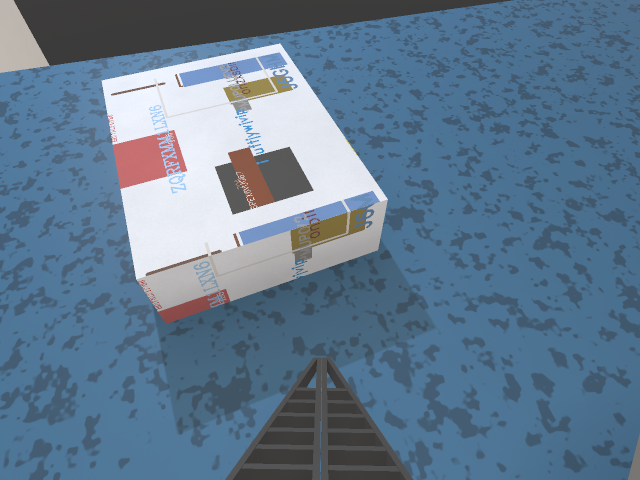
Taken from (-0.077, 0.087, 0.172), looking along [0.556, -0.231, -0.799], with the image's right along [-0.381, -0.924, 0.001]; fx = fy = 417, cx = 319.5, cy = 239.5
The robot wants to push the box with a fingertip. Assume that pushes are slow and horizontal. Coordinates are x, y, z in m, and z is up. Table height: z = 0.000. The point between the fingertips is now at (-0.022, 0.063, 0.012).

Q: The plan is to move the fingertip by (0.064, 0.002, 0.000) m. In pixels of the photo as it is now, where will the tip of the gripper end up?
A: (267, 244)

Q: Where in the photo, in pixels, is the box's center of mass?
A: (232, 160)

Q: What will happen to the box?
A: It slides along with almost no turn.
